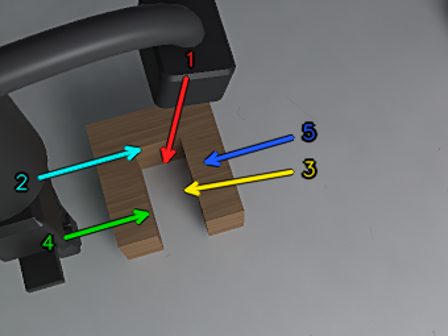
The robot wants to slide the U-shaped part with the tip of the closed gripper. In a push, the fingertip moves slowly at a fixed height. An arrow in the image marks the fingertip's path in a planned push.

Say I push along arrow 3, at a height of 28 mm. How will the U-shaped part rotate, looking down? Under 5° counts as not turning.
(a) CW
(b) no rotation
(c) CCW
a

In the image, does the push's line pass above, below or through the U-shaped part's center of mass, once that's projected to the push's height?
Below it

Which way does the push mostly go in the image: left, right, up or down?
left
